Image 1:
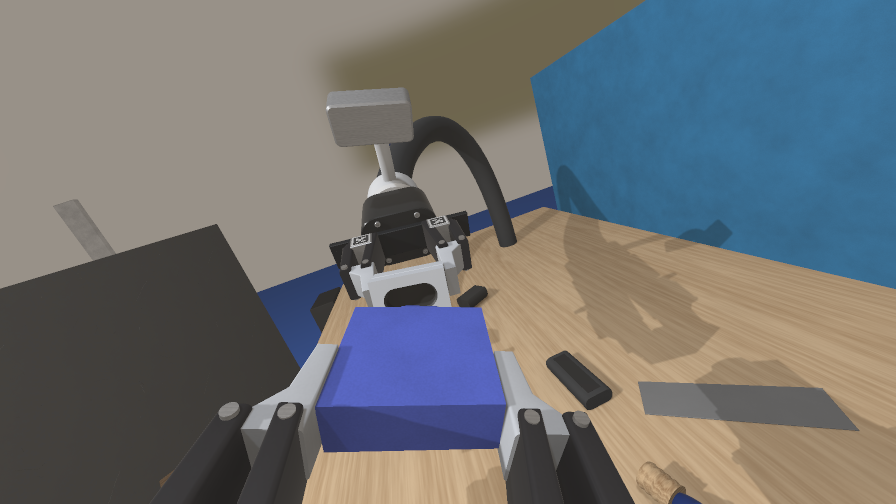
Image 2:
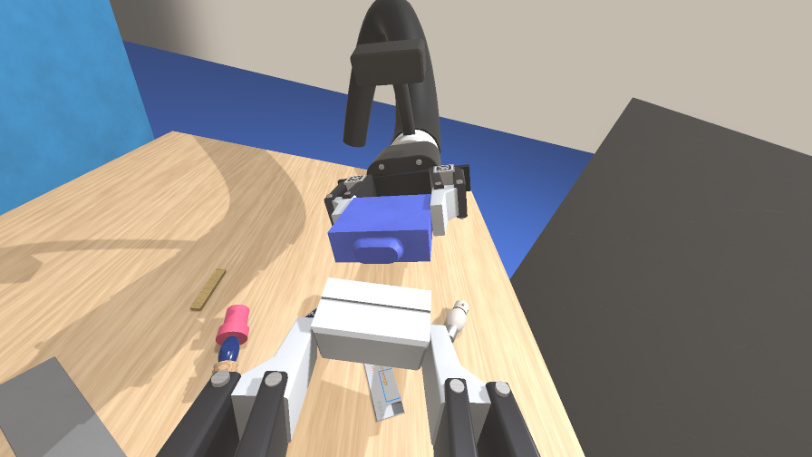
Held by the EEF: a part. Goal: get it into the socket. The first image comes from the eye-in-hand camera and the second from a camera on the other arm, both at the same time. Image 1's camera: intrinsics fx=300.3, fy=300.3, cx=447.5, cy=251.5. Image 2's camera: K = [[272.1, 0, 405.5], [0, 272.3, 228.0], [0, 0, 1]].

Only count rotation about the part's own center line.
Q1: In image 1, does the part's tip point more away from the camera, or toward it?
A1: away
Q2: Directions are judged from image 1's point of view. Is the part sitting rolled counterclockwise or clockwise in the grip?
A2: counterclockwise
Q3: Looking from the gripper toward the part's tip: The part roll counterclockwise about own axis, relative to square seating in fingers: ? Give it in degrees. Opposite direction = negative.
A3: 3
